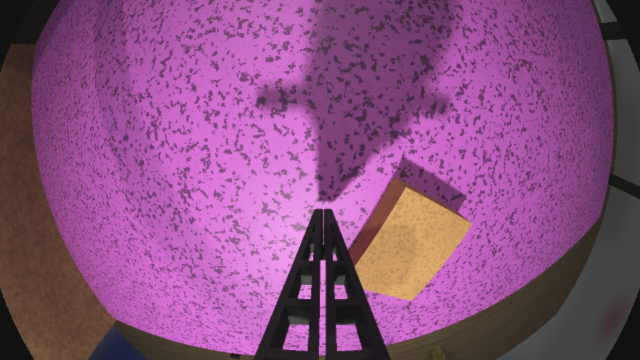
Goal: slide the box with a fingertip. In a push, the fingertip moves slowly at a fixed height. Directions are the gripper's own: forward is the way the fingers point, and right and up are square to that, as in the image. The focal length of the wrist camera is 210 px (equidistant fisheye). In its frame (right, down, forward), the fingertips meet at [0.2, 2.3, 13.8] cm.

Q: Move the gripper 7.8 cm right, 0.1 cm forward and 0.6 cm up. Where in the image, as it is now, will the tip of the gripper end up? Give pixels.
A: [432, 204]

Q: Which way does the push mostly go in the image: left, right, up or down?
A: right

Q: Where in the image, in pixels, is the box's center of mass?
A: [406, 247]

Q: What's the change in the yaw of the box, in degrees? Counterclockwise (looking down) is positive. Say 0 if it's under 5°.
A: -35

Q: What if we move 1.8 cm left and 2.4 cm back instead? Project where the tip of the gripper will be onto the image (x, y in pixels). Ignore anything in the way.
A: [291, 238]
